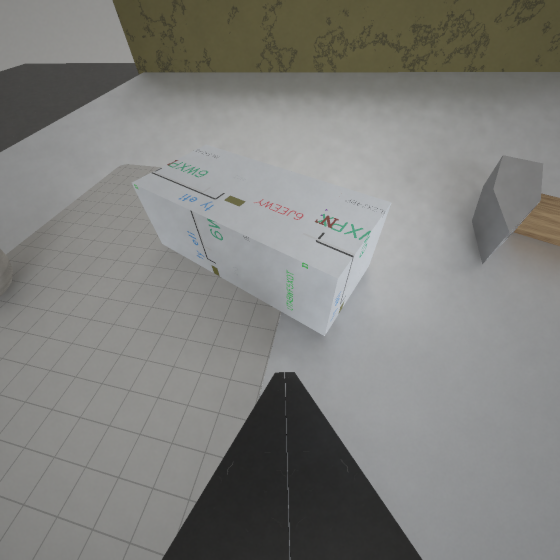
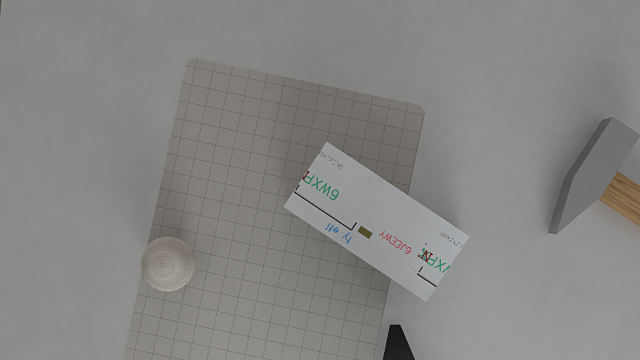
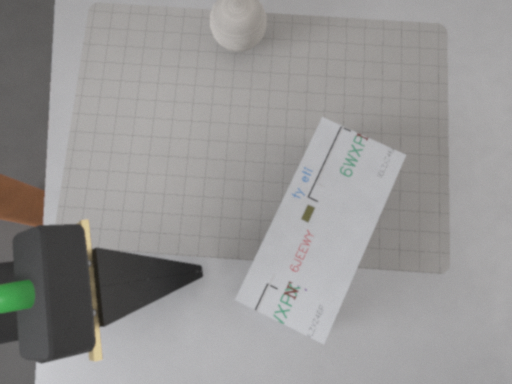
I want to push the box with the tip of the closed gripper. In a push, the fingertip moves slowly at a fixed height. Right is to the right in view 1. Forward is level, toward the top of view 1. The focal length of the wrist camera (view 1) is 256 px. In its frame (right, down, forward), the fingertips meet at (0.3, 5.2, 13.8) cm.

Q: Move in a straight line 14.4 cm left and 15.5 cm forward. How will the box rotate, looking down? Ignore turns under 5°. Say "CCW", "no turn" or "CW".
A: no turn

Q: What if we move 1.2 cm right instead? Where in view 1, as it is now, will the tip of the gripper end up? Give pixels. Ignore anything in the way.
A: (306, 376)

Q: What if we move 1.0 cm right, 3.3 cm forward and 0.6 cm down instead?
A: (300, 327)
